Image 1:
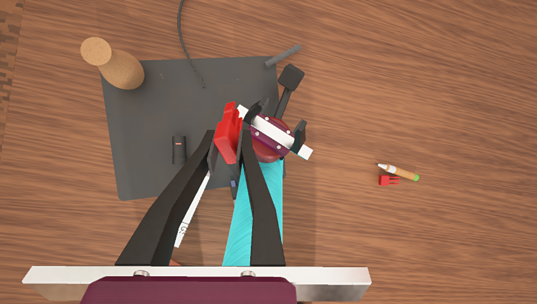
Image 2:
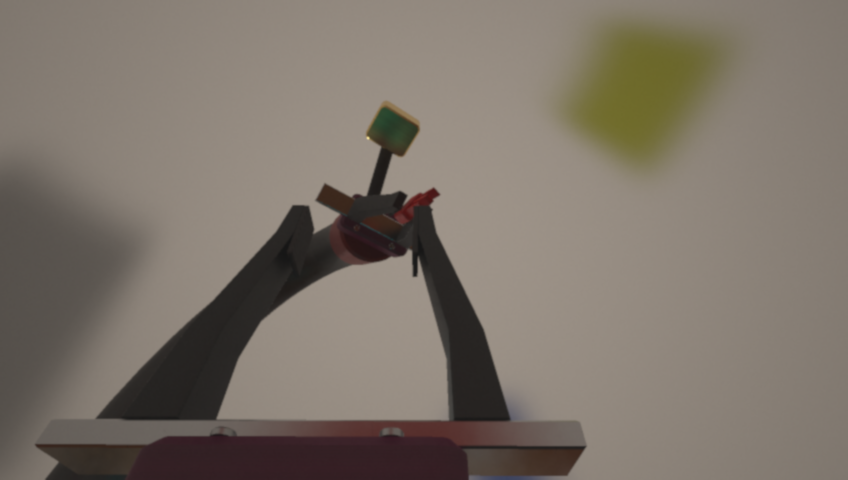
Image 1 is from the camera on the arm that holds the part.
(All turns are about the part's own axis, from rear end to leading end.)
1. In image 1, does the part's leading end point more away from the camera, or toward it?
Away
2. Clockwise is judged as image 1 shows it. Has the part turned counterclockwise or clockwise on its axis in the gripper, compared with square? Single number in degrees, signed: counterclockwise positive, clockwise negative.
19.0
